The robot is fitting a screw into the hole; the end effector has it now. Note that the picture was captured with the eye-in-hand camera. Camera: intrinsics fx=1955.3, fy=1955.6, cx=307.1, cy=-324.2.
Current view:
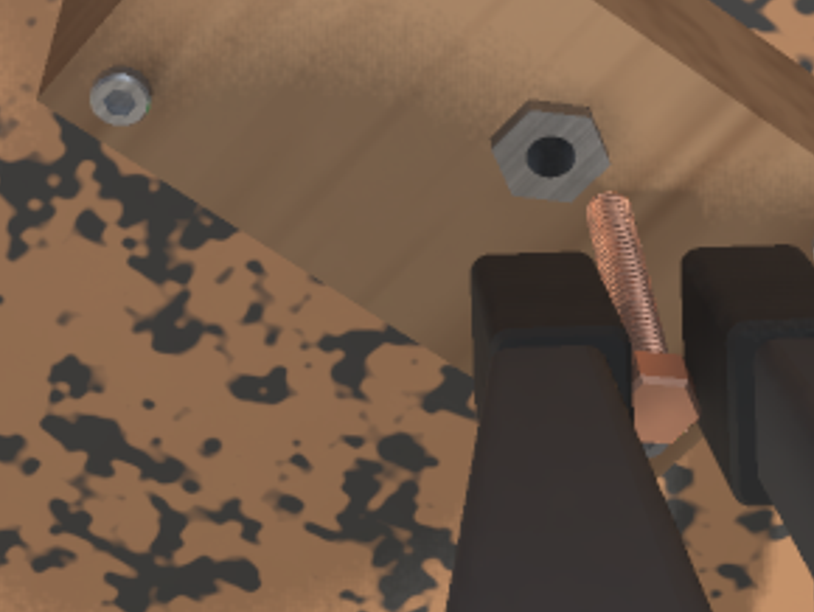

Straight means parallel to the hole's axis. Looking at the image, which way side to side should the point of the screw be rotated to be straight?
Right
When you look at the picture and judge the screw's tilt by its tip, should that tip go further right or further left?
The tip should go further right.
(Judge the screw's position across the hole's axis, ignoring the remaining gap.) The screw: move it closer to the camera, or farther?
Closer
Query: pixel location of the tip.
[608, 209]
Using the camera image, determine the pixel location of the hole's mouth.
[550, 157]
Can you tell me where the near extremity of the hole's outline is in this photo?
[547, 136]
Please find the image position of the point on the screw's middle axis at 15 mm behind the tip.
[637, 331]
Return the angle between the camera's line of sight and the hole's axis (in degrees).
37
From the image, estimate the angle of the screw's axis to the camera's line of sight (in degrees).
39
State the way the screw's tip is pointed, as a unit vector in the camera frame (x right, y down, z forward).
[-0.01, -0.38, 0.92]
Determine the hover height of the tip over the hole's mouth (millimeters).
6
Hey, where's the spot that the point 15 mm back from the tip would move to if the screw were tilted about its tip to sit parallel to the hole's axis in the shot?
[630, 331]
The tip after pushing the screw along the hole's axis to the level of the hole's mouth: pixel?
[600, 163]
